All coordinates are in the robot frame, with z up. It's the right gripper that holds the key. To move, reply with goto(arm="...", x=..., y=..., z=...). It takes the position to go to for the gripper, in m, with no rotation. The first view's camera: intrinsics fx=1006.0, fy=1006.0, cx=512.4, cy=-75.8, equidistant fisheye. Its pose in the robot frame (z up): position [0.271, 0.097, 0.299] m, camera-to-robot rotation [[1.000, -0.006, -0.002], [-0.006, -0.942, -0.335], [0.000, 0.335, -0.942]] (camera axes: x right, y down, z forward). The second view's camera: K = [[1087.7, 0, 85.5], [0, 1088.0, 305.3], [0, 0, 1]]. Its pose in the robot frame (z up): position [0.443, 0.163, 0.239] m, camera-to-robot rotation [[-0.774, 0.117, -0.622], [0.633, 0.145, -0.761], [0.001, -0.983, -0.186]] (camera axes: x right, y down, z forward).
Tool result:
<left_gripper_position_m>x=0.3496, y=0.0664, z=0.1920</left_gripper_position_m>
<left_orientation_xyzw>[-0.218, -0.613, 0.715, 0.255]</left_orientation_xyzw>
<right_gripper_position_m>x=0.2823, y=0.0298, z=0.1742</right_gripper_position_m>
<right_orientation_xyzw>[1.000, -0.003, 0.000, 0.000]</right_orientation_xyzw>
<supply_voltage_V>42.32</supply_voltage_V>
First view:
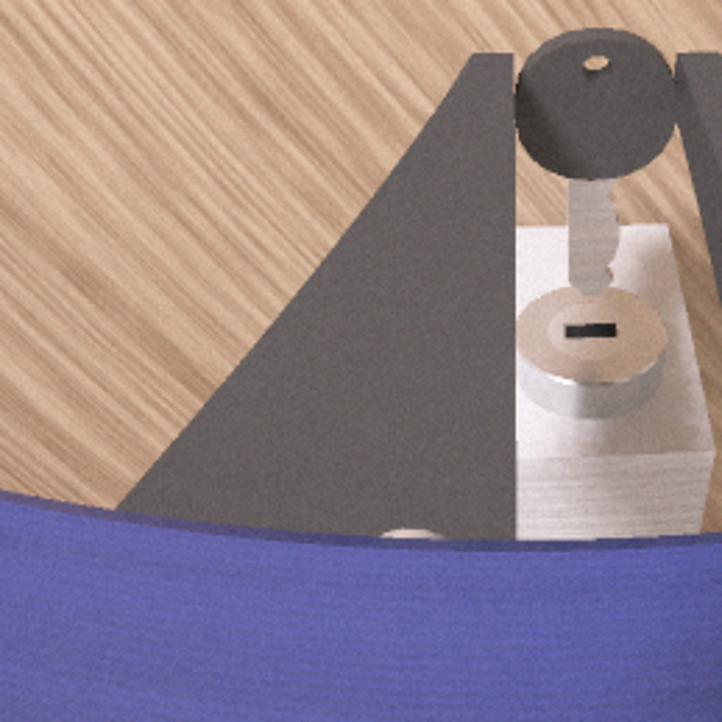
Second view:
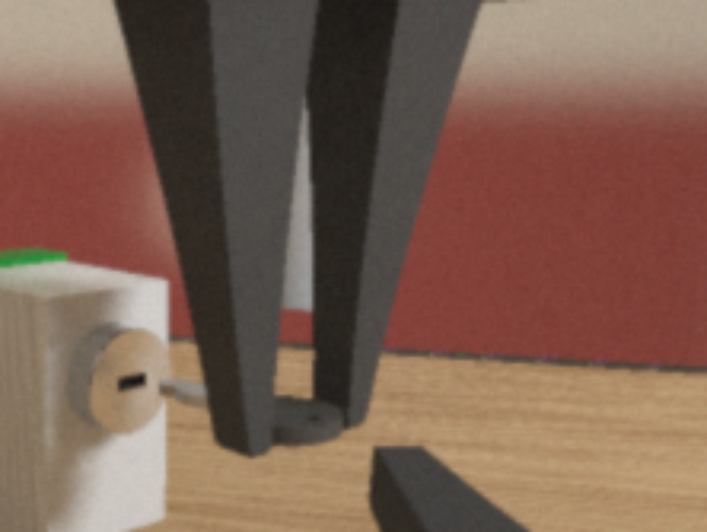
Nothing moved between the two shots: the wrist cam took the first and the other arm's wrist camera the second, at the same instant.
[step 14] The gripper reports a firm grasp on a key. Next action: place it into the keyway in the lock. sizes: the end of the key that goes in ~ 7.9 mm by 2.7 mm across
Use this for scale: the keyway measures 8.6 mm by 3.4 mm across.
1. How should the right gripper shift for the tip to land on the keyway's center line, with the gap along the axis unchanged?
goto(arm="right", x=0.2824, y=0.0298, z=0.1731)
